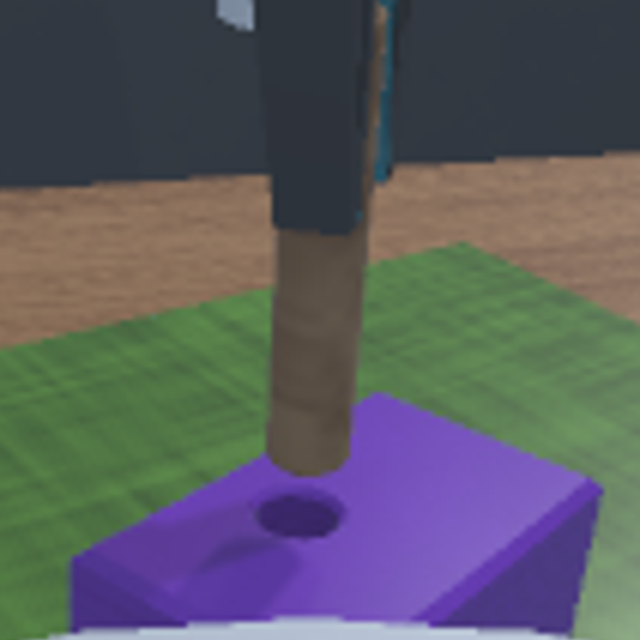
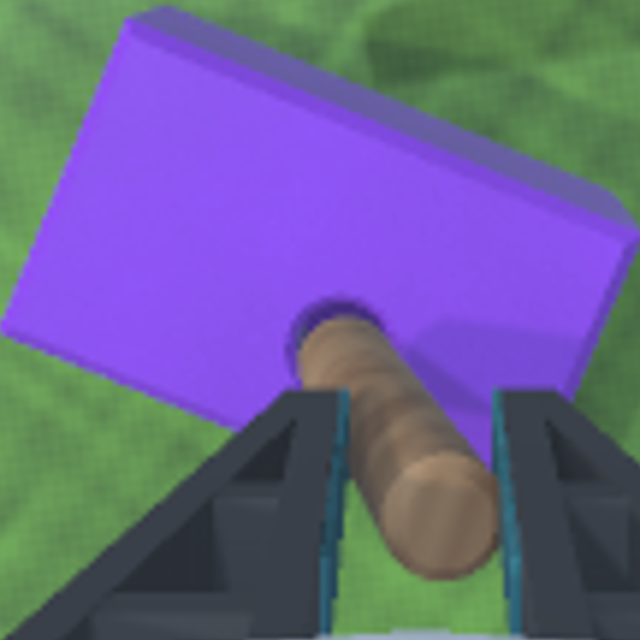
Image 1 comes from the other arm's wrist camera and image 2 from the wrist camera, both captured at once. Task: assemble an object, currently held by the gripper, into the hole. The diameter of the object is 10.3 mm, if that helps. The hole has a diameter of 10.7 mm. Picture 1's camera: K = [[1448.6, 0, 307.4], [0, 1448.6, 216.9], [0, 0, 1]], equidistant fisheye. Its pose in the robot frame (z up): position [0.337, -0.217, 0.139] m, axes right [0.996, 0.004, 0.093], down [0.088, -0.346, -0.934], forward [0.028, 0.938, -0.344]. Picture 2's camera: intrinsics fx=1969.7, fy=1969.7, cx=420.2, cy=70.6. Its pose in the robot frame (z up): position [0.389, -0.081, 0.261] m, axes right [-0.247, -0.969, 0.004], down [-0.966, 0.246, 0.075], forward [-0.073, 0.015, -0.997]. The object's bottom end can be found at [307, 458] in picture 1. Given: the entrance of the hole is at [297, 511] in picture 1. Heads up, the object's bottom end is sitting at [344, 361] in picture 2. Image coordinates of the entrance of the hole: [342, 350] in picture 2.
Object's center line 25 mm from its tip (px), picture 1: [319, 287]
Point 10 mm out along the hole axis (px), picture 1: [304, 442]
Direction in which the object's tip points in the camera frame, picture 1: [-0.05, 0.87, 0.50]
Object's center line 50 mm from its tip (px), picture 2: [426, 488]
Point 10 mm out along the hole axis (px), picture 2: [338, 370]
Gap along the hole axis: 8.2 mm
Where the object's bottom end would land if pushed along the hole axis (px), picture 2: [346, 345]
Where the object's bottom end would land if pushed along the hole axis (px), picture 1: [301, 514]

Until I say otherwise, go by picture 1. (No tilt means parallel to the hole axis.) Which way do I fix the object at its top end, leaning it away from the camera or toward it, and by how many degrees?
Away from the camera, 10°

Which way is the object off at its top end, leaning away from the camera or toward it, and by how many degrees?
Toward the camera, 10°

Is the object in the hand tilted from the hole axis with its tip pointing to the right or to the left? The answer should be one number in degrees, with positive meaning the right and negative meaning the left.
2
